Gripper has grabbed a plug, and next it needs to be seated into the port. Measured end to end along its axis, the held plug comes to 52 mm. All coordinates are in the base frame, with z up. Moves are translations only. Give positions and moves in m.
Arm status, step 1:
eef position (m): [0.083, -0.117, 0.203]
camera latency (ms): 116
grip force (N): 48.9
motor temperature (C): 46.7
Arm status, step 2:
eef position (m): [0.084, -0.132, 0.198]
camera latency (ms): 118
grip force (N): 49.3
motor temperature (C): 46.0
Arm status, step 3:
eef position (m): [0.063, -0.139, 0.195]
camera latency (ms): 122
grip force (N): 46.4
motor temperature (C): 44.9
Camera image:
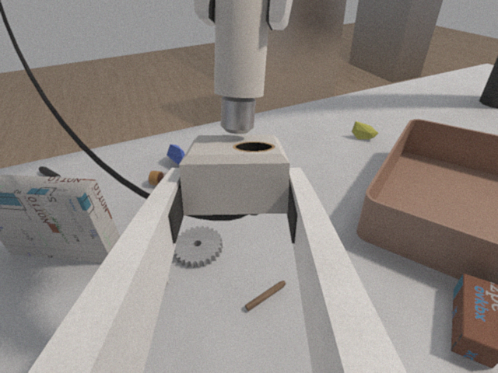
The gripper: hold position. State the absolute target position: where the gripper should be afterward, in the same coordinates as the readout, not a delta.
[0.063, -0.139, 0.195]
